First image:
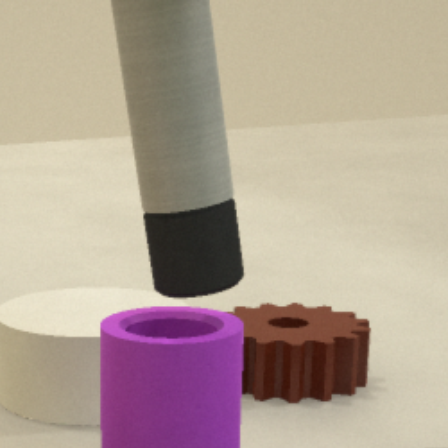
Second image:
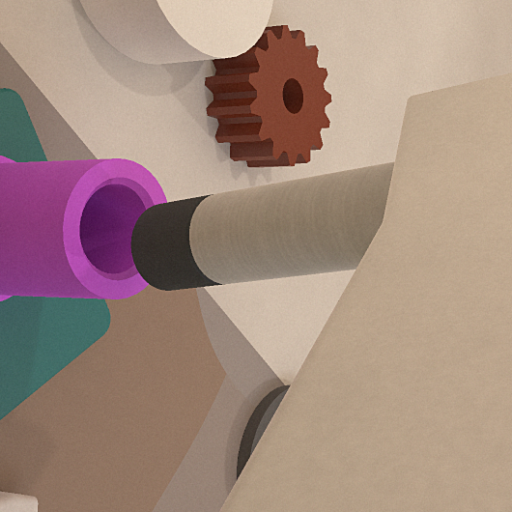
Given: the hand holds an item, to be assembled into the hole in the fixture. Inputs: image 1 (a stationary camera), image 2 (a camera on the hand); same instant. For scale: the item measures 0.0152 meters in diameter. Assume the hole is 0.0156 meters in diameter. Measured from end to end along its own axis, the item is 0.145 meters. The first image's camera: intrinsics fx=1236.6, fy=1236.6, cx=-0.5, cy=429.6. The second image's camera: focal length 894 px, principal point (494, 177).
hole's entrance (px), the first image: (171, 323)
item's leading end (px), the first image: (199, 286)
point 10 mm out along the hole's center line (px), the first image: (172, 266)
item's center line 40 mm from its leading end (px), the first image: (165, 43)
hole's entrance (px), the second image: (120, 228)
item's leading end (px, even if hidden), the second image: (163, 247)
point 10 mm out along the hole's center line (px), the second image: (166, 228)
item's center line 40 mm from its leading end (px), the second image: (347, 220)
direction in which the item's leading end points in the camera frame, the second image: [-0.87, 0.14, 0.46]
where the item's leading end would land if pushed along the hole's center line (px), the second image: (134, 247)
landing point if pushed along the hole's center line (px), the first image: (198, 323)
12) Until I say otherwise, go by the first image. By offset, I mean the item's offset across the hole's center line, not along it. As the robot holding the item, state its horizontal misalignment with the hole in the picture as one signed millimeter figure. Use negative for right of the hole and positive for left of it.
-5 mm
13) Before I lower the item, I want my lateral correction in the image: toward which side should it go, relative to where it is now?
The left.
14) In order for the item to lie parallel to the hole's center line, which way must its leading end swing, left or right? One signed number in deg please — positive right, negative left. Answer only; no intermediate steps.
-9
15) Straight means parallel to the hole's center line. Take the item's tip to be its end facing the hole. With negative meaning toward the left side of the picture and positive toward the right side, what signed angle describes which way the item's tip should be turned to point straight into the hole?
-9°
